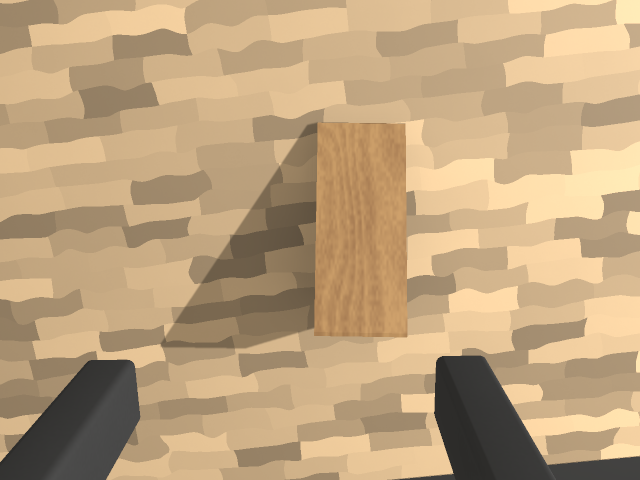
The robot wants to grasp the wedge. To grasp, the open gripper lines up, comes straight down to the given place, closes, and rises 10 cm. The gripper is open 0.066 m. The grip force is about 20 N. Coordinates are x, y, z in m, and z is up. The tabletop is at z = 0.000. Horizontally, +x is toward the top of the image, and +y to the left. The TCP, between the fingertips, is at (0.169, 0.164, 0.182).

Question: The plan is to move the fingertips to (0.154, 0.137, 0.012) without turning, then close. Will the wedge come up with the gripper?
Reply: Yes.

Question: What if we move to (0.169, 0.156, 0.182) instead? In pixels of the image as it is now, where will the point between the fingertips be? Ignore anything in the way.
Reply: (322, 386)

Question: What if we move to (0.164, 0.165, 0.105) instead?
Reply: (298, 294)

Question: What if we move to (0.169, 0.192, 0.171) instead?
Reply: (172, 364)
